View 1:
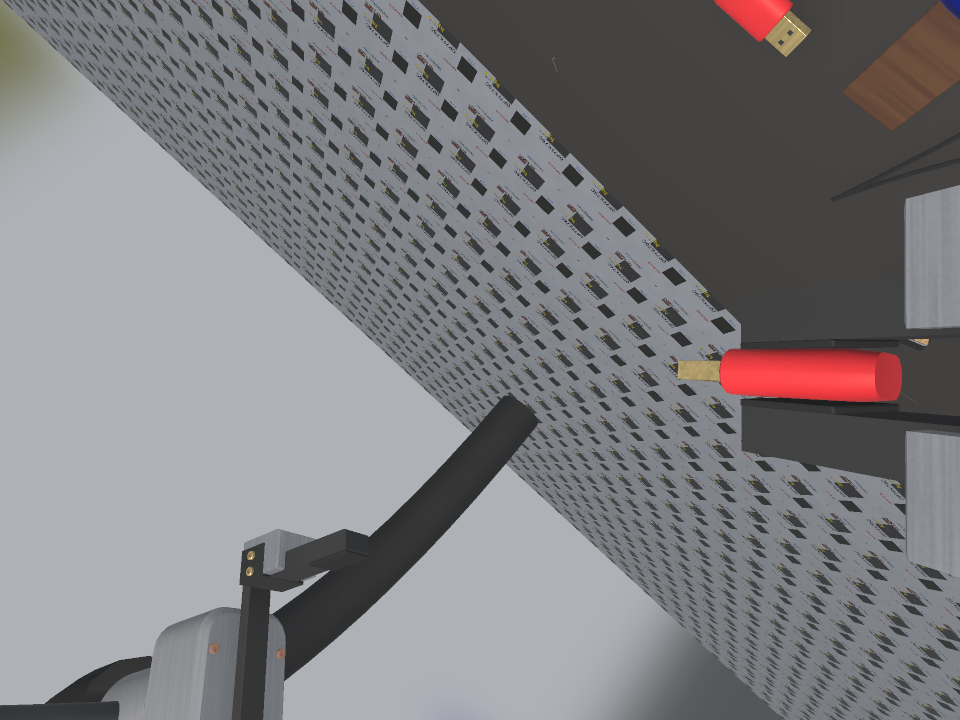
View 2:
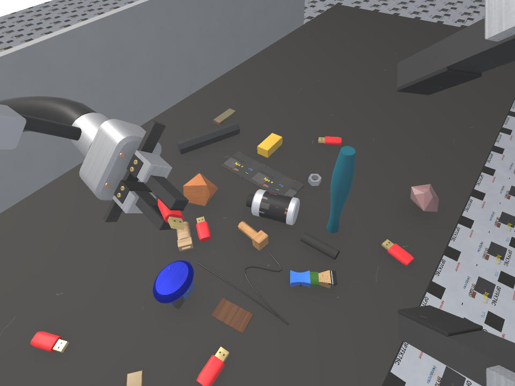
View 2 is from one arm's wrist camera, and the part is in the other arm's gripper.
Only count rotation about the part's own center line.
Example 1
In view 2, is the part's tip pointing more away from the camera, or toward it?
toward
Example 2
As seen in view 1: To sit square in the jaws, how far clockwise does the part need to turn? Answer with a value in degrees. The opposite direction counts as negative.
-4.9
